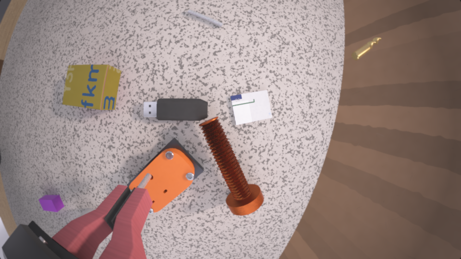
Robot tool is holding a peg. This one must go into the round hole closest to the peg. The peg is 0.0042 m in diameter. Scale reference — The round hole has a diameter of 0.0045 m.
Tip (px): (149,175)
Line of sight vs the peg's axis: 47.3°
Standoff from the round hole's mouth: 7.9 mm
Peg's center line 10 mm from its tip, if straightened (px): (144,181)
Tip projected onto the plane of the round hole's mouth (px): (152,171)

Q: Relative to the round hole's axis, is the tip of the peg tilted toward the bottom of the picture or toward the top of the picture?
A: Up

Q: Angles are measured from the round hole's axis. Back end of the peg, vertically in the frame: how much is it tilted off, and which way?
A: 14.8°, down

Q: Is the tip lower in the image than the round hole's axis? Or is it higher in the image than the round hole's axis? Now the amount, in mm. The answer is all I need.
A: Higher, 4.5 mm

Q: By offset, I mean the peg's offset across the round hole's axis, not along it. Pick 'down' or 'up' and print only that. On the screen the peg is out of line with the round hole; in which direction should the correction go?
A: down
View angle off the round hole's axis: 29.7°
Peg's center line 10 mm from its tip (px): (142,184)
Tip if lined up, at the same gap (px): (147,181)
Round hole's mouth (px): (150,177)
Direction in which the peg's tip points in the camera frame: [0.02, -0.36, 0.93]

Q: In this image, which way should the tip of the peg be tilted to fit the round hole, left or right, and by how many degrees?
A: Left, 9.7 degrees

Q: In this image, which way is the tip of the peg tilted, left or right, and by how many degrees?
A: Right, 9.7 degrees
